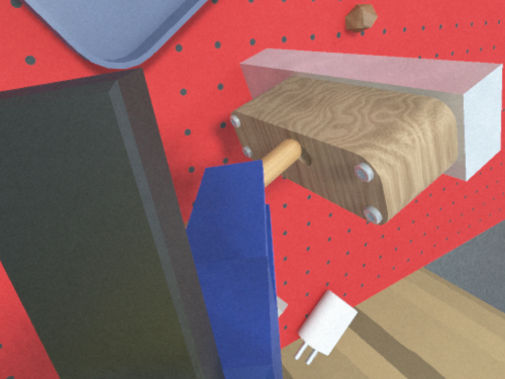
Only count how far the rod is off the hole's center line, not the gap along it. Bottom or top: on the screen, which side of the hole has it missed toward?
top

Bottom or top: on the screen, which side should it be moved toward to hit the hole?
bottom

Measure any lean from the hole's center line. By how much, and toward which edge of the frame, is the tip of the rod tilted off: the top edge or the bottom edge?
5.3° toward the top edge

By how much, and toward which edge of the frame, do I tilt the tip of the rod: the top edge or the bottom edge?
5.3° toward the bottom edge

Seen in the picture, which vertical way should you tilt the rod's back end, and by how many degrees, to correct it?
Up, 5.3°

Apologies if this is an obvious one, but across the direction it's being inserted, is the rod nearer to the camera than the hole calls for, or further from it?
nearer

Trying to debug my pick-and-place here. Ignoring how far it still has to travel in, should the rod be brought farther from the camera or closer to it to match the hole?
Farther

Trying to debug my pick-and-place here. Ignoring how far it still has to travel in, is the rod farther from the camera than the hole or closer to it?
Closer
